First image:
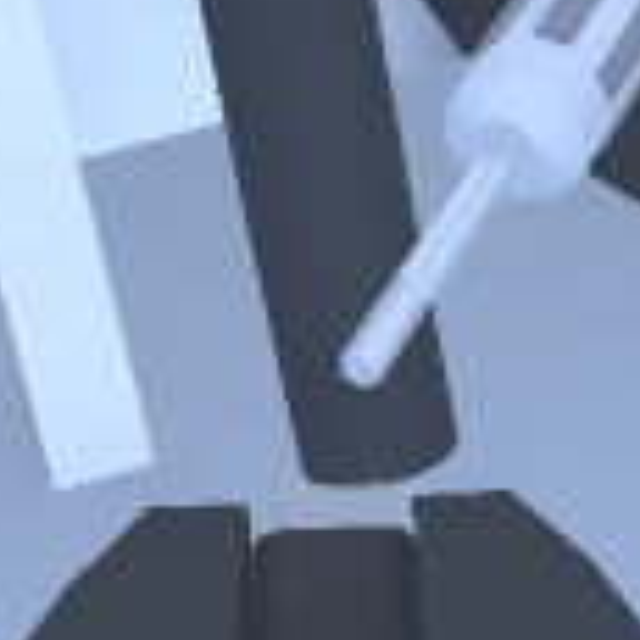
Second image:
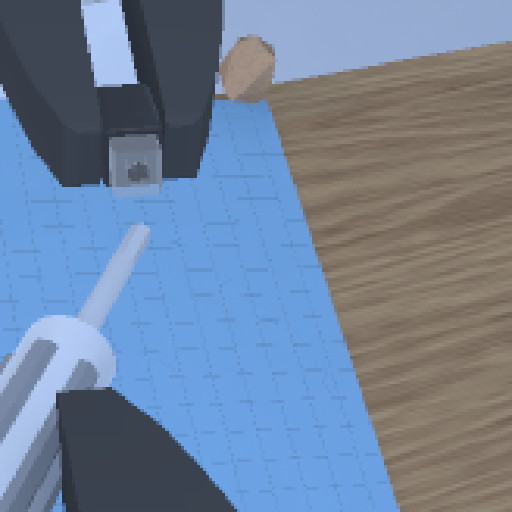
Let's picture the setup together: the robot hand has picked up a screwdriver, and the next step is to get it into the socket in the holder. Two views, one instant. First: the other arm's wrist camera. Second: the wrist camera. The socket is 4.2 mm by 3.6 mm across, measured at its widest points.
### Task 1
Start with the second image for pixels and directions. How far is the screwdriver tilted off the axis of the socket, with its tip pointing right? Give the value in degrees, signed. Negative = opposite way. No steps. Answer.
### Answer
25
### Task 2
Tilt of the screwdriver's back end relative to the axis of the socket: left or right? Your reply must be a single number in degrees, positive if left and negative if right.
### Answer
25
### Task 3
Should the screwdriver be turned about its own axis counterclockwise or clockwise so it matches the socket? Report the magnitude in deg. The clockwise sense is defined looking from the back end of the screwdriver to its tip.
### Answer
Can't tell exactly from this view: probably between 9° clockwise and 26° counterclockwise. A closer look or another angle would help.
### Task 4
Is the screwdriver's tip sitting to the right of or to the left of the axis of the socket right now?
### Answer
left
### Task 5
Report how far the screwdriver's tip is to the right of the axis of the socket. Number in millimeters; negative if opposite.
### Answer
-2
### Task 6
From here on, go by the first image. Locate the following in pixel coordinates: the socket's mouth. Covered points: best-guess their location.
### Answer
[334, 529]
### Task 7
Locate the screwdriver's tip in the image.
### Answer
[358, 371]
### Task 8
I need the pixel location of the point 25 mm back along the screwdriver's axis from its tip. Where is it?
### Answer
[471, 201]
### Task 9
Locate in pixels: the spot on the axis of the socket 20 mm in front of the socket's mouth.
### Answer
[329, 358]
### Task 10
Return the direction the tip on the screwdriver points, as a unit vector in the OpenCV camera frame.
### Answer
[-0.38, 0.60, -0.70]
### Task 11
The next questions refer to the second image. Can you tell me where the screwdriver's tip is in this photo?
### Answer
[140, 231]
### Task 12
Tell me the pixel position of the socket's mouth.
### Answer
[138, 173]
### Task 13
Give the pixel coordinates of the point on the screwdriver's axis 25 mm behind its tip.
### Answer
[93, 314]
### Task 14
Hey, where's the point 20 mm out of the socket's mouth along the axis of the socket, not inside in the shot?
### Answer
[156, 233]
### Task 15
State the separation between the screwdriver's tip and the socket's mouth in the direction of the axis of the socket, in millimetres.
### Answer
19 mm
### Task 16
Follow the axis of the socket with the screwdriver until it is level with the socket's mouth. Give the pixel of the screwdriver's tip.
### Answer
[125, 176]
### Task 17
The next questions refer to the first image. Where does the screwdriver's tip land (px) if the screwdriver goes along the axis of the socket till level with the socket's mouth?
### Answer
[365, 530]
